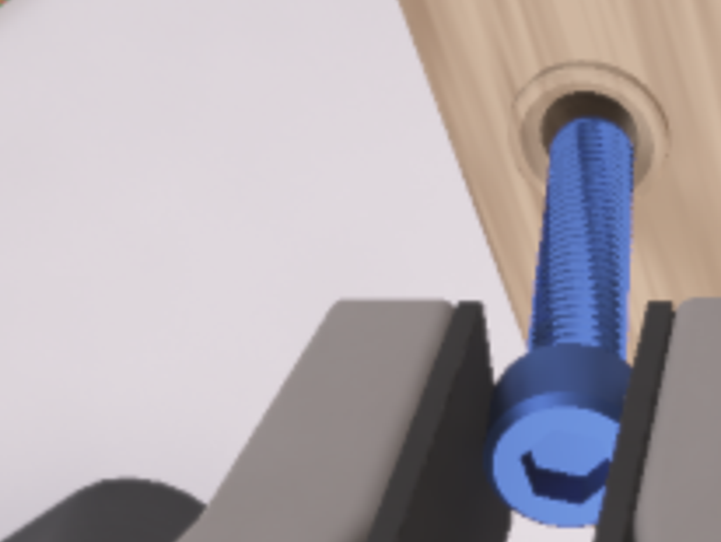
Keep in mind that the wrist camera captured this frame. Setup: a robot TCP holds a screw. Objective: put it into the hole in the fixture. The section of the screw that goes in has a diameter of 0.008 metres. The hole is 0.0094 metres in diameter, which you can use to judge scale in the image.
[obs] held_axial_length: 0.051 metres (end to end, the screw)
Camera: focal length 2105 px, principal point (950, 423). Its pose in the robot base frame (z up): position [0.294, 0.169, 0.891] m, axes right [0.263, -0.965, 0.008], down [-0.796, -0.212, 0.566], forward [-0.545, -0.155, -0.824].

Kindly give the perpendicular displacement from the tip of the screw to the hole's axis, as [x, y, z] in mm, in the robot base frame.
[-0.3, 0.8, 0.0]
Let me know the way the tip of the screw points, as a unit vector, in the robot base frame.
[-0.03, 0.09, -1.00]
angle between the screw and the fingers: 6°
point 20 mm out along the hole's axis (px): (556, 248)
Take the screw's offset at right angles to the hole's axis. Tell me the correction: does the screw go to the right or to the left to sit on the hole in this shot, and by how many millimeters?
To the left, 0.7 millimeters
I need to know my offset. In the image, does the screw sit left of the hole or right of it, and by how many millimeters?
Right of it, 0.7 mm
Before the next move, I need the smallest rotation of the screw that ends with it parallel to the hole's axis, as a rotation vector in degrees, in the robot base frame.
[-5, -2, 0]
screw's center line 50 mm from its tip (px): (568, 459)
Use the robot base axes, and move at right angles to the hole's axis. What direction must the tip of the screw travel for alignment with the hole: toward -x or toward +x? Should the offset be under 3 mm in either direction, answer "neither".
neither
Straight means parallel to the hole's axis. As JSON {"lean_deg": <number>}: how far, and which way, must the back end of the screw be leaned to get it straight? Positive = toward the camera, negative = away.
{"lean_deg": -2}
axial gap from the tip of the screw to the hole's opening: 0.22 cm
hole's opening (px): (587, 143)
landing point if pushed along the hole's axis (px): (595, 142)
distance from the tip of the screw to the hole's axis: 0.08 cm
